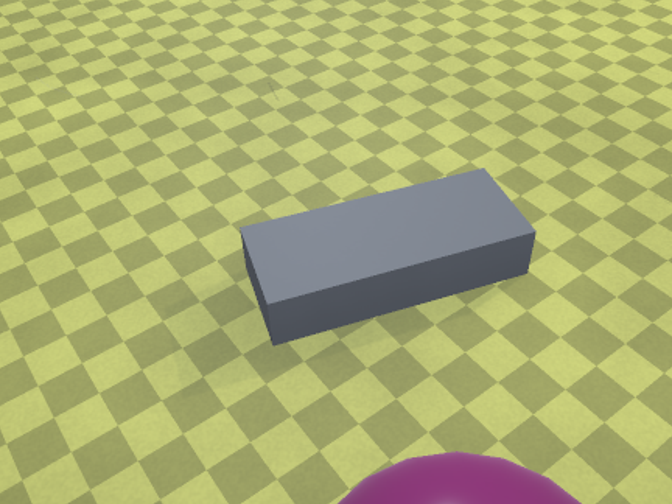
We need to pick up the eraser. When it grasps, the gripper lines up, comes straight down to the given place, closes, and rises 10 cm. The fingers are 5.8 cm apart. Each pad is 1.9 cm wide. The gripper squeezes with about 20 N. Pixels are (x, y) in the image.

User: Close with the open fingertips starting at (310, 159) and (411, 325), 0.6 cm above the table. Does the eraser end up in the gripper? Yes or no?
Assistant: Yes
